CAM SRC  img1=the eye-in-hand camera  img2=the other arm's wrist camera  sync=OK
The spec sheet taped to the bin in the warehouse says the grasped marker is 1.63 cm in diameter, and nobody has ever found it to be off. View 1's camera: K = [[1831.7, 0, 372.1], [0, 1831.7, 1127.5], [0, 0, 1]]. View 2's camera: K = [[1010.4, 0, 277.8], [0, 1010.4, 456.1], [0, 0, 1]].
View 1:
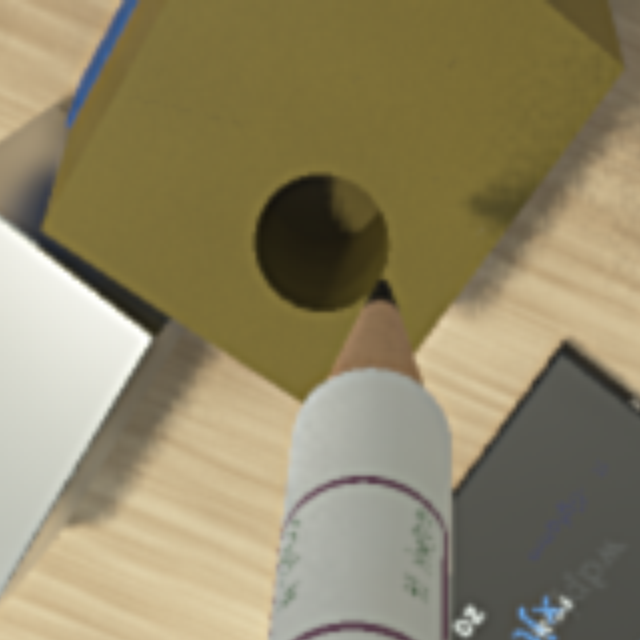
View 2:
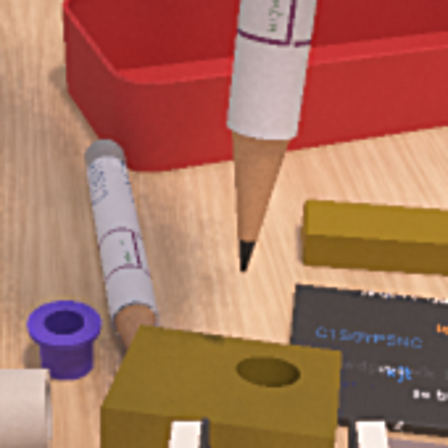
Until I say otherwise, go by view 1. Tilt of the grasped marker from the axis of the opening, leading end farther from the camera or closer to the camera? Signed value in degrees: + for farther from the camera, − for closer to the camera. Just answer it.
-1
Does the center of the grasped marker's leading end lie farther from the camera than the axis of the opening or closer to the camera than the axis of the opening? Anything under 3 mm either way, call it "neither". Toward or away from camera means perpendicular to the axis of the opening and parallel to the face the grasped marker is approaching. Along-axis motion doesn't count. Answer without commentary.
closer
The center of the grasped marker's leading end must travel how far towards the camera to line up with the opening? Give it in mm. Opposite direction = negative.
-6.2
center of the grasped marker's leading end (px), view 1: [382, 286]
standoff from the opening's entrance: 25.6 mm
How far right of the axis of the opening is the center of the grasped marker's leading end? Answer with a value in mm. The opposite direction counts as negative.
7.4
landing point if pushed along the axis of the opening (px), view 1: [382, 195]
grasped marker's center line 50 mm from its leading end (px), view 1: [367, 522]
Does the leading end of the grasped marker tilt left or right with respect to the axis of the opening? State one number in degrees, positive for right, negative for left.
2
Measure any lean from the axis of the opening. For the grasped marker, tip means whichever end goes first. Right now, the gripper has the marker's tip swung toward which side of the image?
Right
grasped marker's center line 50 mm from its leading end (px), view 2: [270, 64]
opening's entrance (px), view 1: [321, 245]
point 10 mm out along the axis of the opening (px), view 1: [320, 279]
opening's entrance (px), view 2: [268, 371]
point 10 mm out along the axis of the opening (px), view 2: [272, 337]
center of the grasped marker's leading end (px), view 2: [243, 271]
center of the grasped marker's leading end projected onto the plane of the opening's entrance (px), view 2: [234, 362]
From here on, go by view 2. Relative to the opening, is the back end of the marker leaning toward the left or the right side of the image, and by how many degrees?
Toward the right side, 2 degrees
